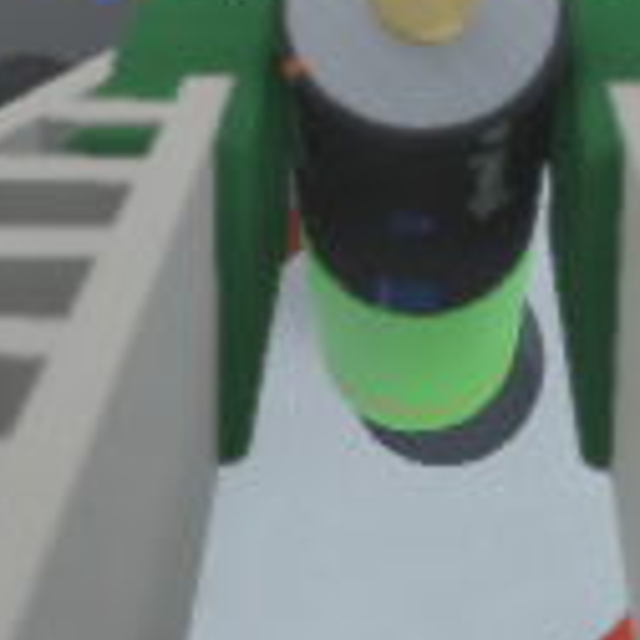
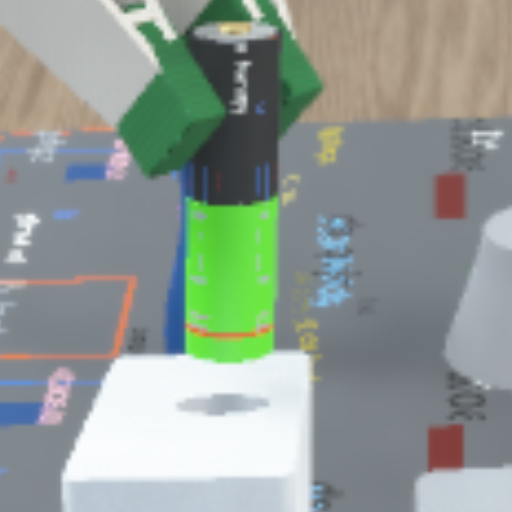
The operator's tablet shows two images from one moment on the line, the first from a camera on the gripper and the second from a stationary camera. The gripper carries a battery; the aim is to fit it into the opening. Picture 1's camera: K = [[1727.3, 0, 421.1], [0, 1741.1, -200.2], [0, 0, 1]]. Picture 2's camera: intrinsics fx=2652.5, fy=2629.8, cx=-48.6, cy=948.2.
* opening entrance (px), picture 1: [443, 358]
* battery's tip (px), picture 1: [416, 328]
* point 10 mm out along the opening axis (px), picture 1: [437, 337]
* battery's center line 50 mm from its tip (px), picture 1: [420, 102]
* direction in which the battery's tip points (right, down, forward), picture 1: [-0.01, 0.56, 0.83]
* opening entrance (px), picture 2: [221, 404]
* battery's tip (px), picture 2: [229, 350]
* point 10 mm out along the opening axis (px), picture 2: [221, 357]
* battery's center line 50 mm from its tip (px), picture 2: [233, 108]
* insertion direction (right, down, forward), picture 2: [0.05, 0.91, 0.40]
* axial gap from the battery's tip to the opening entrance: 11.2 mm
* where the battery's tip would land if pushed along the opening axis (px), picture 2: [230, 403]
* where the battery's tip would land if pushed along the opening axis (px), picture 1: [424, 351]
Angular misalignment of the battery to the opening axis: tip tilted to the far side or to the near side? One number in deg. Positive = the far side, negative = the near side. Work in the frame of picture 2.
7
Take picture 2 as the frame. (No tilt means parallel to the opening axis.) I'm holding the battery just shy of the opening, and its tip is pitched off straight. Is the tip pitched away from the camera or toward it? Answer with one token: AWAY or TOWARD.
AWAY
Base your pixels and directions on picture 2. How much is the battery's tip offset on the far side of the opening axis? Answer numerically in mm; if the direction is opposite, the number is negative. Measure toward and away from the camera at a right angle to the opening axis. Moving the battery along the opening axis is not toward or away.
1.0
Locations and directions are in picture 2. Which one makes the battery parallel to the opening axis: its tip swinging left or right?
right
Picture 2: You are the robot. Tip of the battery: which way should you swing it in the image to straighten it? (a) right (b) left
a
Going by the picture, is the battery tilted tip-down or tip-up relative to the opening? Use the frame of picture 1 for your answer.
tip-down
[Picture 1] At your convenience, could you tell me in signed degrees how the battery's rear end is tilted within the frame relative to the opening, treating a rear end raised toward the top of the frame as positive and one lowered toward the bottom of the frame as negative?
+6°
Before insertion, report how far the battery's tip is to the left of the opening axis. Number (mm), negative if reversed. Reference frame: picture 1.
1.9
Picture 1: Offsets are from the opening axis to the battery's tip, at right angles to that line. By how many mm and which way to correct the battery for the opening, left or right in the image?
1.9 mm right
